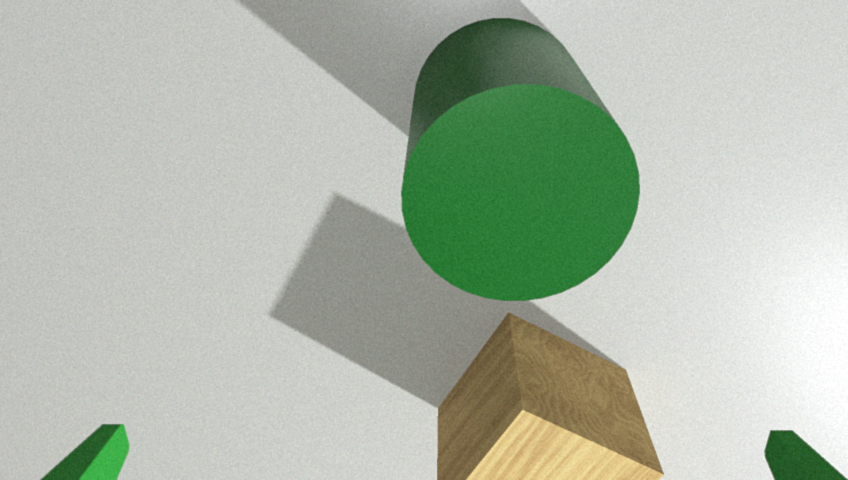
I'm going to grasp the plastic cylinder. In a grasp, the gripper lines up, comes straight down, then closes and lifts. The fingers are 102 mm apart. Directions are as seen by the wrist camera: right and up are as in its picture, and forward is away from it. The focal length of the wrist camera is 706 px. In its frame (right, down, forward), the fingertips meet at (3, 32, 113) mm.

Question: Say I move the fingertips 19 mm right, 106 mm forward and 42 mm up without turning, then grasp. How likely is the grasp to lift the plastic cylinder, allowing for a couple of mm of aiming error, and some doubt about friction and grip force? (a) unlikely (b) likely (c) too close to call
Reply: c

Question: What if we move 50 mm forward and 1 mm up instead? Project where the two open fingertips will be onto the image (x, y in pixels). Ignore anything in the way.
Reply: (218, 370) and (660, 373)

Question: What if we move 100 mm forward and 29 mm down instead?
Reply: (265, 438) and (604, 441)

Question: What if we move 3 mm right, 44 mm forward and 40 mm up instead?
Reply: (221, 201) and (683, 201)

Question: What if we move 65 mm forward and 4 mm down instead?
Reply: (234, 378) and (641, 381)
